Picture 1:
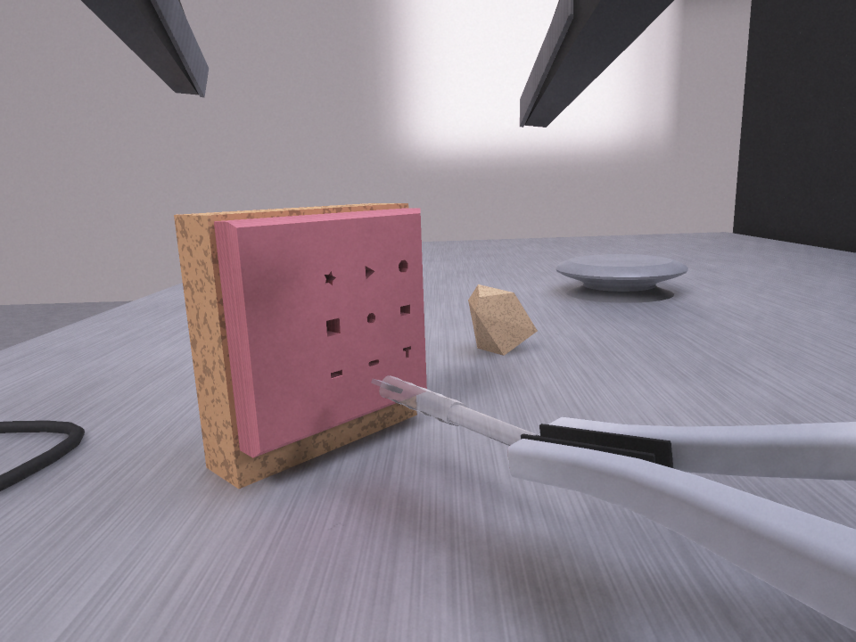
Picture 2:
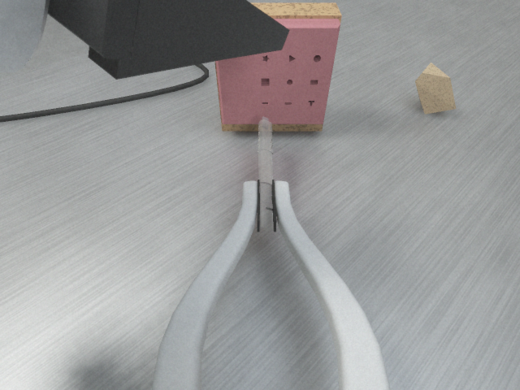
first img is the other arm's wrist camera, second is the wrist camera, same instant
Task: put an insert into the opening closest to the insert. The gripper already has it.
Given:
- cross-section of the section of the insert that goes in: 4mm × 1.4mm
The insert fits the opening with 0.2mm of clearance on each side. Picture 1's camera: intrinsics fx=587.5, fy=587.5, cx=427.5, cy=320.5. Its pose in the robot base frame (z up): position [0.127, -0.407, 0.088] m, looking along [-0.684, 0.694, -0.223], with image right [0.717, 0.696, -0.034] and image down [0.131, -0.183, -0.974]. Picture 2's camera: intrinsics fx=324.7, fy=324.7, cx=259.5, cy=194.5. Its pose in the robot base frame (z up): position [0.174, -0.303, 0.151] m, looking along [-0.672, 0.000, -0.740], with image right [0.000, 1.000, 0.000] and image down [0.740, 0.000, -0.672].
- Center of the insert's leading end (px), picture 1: (376, 381)
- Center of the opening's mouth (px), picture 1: (336, 374)
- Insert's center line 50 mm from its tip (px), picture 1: (513, 436)
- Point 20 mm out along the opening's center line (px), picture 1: (377, 387)
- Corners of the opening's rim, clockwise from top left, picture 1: (331, 373), (342, 370), (342, 375), (331, 378)
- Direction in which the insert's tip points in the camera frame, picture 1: [-0.72, -0.19, 0.67]
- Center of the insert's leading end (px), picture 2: (265, 118)
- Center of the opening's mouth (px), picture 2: (265, 103)
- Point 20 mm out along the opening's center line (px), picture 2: (265, 120)
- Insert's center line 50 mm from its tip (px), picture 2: (265, 177)
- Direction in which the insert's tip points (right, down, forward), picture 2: [0.00, -0.78, 0.62]
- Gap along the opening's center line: 20 mm
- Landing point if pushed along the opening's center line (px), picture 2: (264, 101)
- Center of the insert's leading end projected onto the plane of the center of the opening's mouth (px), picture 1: (336, 369)

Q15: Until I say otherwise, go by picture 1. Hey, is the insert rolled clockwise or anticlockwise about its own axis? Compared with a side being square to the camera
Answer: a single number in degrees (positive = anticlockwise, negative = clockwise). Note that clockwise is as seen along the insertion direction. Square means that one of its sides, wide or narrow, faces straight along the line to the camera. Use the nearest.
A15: +5

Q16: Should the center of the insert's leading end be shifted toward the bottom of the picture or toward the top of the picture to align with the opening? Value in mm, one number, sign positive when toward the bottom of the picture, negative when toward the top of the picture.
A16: +1

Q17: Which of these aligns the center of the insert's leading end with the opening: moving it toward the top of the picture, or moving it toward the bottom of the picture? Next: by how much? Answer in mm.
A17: Down, 1 mm

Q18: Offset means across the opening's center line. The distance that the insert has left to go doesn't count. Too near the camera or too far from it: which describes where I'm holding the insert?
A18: Too near the camera.

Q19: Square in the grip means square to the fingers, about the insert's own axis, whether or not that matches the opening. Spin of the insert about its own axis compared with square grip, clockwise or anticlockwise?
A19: Clockwise

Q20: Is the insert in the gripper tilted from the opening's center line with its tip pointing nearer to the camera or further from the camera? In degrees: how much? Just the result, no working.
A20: Nearer, 1 degree

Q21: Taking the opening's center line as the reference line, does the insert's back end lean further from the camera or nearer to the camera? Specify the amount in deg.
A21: Further, 1 degree

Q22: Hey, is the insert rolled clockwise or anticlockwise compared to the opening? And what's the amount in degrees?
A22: Clockwise, 26 degrees

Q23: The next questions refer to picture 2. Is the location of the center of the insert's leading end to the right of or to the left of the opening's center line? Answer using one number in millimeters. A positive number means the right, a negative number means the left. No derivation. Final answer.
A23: 0
